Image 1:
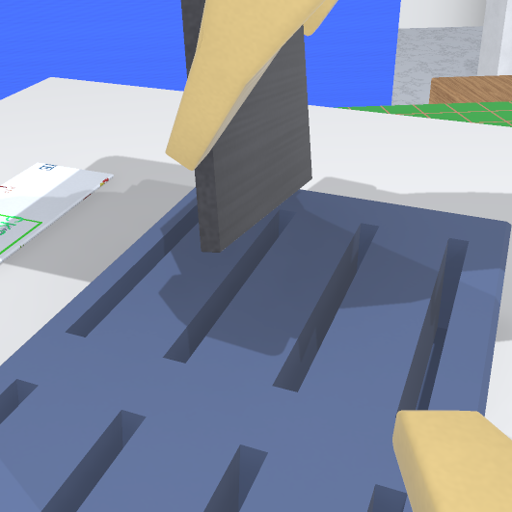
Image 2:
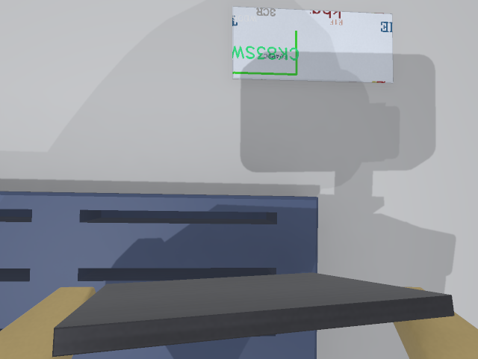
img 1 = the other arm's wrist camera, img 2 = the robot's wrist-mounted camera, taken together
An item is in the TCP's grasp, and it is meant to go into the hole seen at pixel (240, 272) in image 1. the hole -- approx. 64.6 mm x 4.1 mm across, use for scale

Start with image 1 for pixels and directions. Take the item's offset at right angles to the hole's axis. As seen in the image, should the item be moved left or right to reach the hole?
Left

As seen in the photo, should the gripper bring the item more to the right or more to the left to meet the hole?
It should bring it more to the left.

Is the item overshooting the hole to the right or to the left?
right

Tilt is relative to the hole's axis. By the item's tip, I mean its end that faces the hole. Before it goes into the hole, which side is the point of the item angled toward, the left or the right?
It's angled toward the right.

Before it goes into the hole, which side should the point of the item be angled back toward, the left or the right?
It should be angled back toward the left.

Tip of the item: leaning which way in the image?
Right

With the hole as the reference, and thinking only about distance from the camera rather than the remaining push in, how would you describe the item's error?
Further from the camera than the target

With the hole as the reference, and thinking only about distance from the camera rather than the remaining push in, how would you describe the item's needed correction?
Closer to the camera

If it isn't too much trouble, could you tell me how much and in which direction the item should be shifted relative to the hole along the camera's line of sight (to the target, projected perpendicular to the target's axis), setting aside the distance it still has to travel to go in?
11 mm toward the camera

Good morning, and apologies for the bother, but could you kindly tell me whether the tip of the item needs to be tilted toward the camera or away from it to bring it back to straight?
Away

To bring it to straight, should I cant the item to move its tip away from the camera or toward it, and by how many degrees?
Tip away from the camera, 11°

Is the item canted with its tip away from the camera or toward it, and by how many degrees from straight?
Tip toward the camera, 11°
